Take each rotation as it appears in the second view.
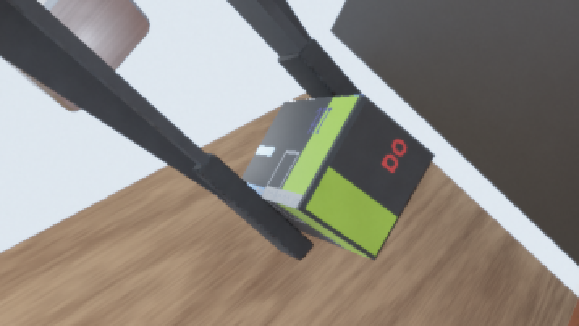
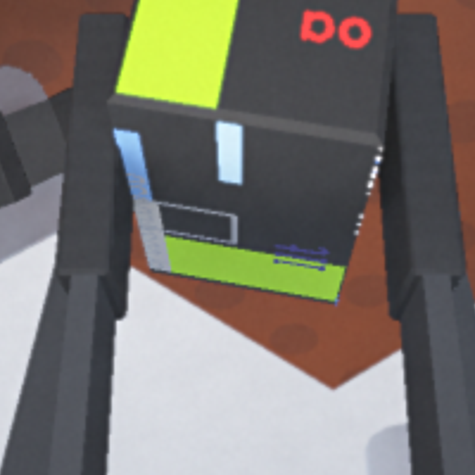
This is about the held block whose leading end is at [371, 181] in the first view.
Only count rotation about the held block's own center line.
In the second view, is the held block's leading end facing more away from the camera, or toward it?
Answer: Away
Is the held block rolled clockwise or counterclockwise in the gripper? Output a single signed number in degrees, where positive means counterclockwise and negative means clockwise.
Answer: -10
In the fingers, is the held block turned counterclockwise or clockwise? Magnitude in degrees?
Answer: Clockwise, 10°
